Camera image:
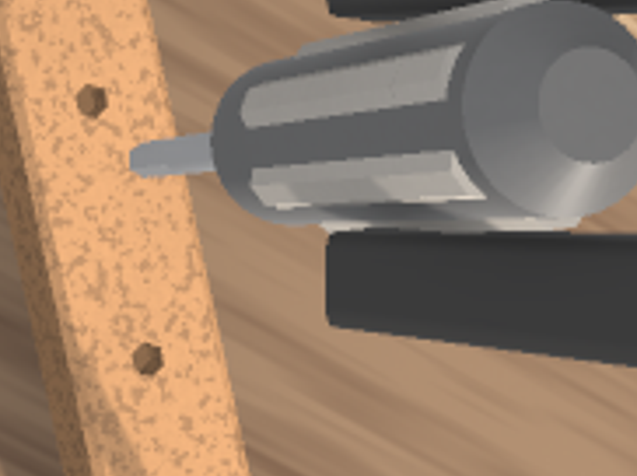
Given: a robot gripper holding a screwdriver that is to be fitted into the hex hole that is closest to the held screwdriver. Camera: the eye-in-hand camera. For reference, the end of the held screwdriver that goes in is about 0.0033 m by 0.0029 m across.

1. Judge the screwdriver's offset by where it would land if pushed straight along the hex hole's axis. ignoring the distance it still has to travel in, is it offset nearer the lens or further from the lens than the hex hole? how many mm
nearer the lens, 1.4 mm
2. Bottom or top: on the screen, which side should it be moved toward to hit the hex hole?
top
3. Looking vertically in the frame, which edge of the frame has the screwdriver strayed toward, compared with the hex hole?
The bottom edge
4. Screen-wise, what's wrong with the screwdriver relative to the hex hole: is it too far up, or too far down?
It's too far down on the screen.
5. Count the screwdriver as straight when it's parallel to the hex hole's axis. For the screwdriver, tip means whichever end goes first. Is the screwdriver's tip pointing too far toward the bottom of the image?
Yes
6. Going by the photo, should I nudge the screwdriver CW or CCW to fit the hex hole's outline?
Nudge it 12.8° CCW.
